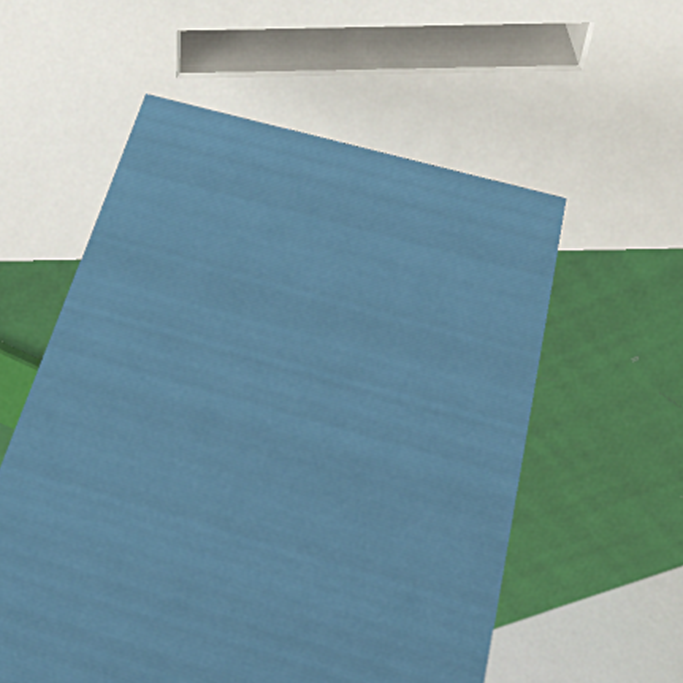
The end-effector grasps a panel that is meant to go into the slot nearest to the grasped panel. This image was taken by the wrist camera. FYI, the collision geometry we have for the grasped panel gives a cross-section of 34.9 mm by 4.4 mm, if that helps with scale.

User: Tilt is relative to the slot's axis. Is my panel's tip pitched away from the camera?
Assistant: No.
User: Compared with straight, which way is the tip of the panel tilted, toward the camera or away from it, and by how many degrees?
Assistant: Toward the camera, 2°
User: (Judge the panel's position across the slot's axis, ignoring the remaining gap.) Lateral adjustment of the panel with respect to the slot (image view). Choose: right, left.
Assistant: Right
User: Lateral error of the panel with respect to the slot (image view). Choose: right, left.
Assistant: Left
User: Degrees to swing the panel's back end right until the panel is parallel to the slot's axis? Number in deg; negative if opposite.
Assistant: 19
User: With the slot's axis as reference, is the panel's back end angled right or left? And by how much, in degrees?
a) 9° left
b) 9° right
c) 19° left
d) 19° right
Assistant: c
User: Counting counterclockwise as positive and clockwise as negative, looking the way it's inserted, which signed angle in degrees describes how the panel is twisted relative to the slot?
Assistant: -3°
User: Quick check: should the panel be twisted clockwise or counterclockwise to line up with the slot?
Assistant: counterclockwise
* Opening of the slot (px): (382, 50)
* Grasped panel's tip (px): (348, 159)
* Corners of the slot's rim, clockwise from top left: (181, 33), (590, 25), (579, 67), (180, 75)
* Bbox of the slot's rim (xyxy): [180, 25, 590, 75]
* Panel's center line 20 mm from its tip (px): (291, 361)
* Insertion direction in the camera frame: [-0.01, -0.69, 0.73]
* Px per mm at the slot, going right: 11.5
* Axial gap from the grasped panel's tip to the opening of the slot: 12.9 mm
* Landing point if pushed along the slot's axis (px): (330, 54)
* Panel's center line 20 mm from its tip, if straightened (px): (380, 353)
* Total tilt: 19°
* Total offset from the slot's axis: 4.6 mm
